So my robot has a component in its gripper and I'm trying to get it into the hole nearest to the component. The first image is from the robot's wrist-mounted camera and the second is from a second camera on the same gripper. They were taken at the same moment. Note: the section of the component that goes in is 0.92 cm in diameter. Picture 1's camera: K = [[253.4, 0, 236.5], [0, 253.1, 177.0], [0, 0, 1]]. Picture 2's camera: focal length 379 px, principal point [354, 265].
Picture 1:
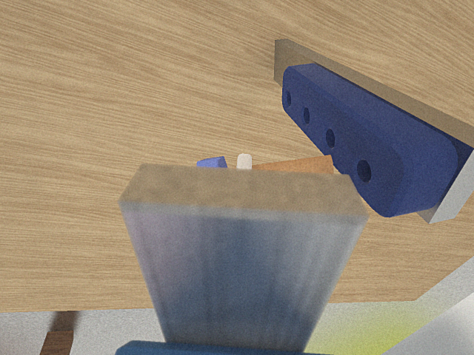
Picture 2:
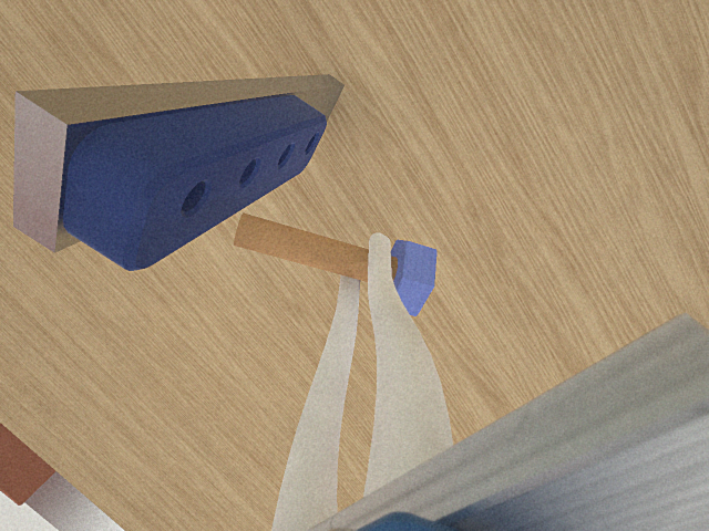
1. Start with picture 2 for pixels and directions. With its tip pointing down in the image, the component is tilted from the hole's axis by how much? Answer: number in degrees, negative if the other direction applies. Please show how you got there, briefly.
Tip at [238, 229]
50 mm back along its center line: [408, 277]
If it were straight, that would be at [393, 329]
The difference has a component of 53.9 px up in the image
At about 3.5 px/mm, that's 53.9 / 3.5 = 15.4 mm
Its back end leans asin(15.4 / 50) = 18° that way, so its tip points down in the image
=> 18

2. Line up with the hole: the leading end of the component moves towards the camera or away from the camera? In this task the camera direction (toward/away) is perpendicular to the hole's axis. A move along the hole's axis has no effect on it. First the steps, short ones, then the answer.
Picture 2: tip at [238, 229], hole at [196, 198]
Picture 1: tip at [331, 166], hole at [361, 171]
Let g be the gap along the axis, d the offset away from picture 2's camera, and s the offset downward in picture 2
s ≈ 0.7 mm
In picture 2 it looks 12.8 mm out along the axis: 0.93 g + 0.38 d = 12.8
In picture 1 it looks -4.2 mm across the axis (down is positive): -0.98 d - 0.2 s = -4.2
Solving: g = 12.1 mm, d = 4.1 mm
=> Towards

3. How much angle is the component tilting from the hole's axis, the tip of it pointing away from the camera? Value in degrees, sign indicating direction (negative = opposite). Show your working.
If it were straight, the component would be seen about 75° from end-on
It's seen about 83° from end-on
Its back end leans 83 - 75 = 8° away from the camera, so its tip points towards the camera
=> -8
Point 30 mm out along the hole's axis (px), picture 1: [291, 184]
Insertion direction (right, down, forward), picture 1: [0.98, -0.17, 0.13]
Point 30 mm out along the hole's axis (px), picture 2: [294, 262]
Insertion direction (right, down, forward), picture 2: [-0.84, -0.55, -0.03]
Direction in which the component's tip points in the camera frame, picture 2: [-0.95, -0.27, -0.19]
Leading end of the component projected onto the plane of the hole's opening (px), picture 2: [200, 204]
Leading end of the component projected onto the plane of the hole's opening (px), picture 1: [359, 161]
